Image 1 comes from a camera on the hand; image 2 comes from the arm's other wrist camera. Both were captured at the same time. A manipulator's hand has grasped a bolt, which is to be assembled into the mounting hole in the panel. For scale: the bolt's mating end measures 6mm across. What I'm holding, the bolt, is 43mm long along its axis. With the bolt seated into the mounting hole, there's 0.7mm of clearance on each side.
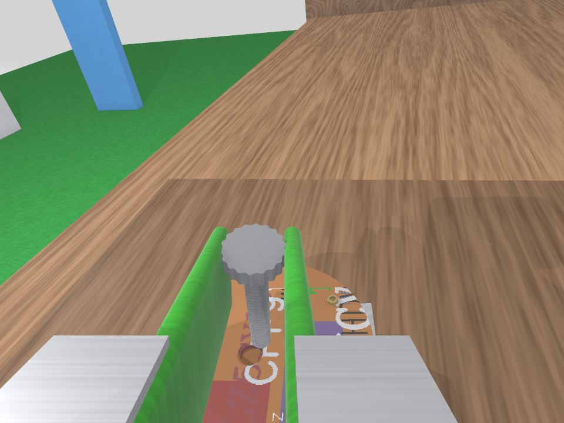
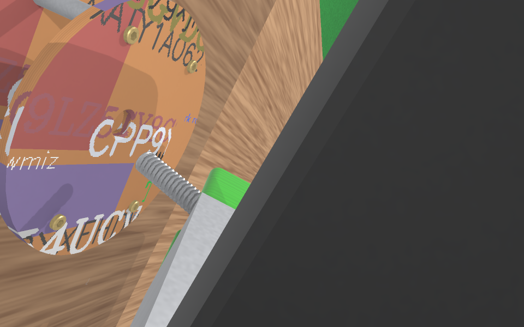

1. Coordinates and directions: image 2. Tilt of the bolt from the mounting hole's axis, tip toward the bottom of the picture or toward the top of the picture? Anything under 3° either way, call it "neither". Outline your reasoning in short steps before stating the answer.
Tip at (144, 160)
10 mm back along its center line: (171, 182)
If it were straight, that would be at (176, 177)
The difference has a component of 6.9 px toward the bottom of the picture
At about 4.11 px/mm, that's 6.9 / 4.11 = 1.7 mm
Its rear end leans asin(1.7 / 10) = 10° that way, so its tip points toward the top of the picture
So: up

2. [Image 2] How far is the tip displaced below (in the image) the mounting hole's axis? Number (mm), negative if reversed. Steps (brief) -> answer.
Tip at (144, 160), mounting hole at (123, 124)
Gap along the axis ≈ 10.6 mm
Pushed straight in, it lands at (110, 143)
Its miss has a component of 22.3 px toward the bottom of the picture
Scale that way ≈ 3.86 px/mm
Offset = 22.3 / 3.86 = 5.8 mm
So: 5.8

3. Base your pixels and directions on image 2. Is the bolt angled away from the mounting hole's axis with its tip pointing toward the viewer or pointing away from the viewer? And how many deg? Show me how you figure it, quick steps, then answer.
If it were straight, the bolt would be seen about 62° from end-on
It's seen about 56° from end-on
Its rear end leans 62 - 56 = 6° toward the viewer, so its tip points away from the viewer
So: away, 6°

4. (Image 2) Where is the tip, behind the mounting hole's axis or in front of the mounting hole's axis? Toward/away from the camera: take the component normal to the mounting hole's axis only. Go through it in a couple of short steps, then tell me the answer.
Image 2: tip at (144, 160), mounting hole at (123, 124)
Image 1: tip at (261, 339), mounting hole at (250, 353)
Let g be the gap along the axis, d the offset away from image 2's camera, and s the offset downward in image 2
s ≈ 5.8 mm
In image 2 it looks 8.3 mm out along the axis: 0.84 g + 0.54 d - 0.02 s = 8.3
In image 1 it looks 4.0 mm across the axis (right is positive): 0.6 d + 0.8 s = 4.0
Solving: g = 10.7 mm, d = -1.1 mm
So: in front
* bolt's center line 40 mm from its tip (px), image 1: (253, 255)
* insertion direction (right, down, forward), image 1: [0.13, 0.81, 0.57]
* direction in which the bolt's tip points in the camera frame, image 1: [0.00, 0.71, 0.70]
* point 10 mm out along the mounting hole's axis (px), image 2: (154, 140)
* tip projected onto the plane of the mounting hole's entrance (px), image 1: (266, 360)

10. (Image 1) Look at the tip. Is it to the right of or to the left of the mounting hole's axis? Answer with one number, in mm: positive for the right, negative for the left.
4.2
